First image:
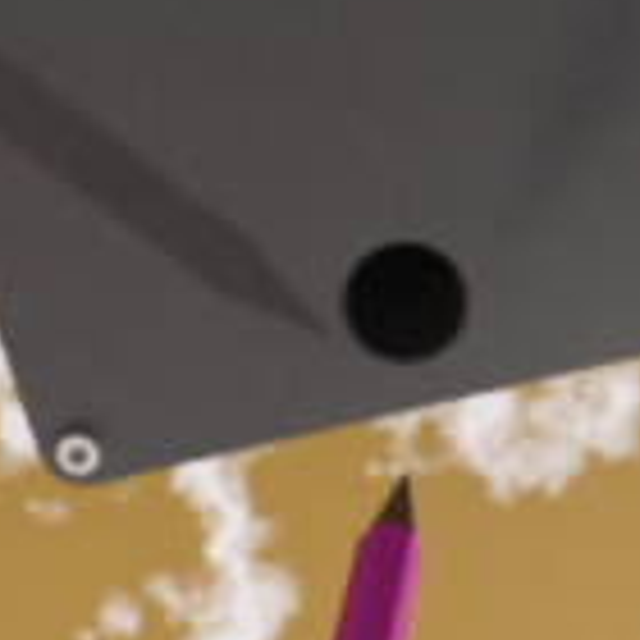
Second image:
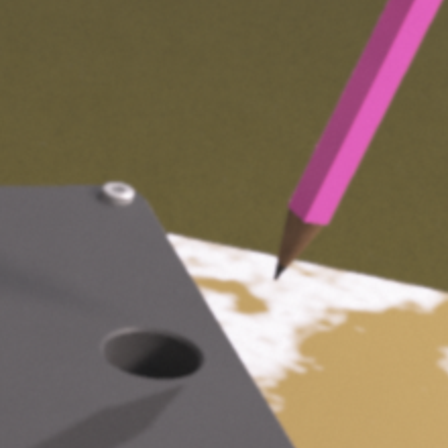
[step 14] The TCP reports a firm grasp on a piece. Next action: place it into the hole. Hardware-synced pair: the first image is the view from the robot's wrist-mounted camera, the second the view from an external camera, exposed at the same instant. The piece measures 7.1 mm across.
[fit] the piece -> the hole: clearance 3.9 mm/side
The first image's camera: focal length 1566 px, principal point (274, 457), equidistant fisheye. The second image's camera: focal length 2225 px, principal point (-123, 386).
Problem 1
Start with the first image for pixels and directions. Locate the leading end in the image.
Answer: (405, 476)
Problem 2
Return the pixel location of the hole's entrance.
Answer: (405, 302)
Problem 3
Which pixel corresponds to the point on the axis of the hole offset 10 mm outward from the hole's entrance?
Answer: (410, 328)
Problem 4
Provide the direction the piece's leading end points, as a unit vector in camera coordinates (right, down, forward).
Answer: [0.19, -0.56, 0.80]
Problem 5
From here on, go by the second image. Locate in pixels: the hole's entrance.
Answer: (152, 352)
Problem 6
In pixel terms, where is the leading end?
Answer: (275, 279)
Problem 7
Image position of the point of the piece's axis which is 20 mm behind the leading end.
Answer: (327, 173)
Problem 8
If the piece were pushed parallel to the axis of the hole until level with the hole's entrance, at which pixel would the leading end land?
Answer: (258, 365)
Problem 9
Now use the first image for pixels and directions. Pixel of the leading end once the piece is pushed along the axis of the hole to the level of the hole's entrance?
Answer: (399, 427)
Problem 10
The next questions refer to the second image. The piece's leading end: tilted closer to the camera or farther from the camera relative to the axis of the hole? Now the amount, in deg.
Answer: 8° farther
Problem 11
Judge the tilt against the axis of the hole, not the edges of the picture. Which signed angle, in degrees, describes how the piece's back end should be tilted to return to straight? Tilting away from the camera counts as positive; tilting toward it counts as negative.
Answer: +8°
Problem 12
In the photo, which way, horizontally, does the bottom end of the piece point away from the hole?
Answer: Left
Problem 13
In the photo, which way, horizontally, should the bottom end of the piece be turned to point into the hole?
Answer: Right
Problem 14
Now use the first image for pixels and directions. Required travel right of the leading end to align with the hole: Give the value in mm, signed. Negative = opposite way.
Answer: +2.8
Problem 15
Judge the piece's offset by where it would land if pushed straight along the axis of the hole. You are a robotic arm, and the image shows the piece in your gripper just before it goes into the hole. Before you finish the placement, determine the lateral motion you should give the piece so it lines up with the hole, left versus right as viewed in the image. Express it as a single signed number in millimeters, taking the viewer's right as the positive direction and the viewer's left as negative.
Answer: +2.8 mm
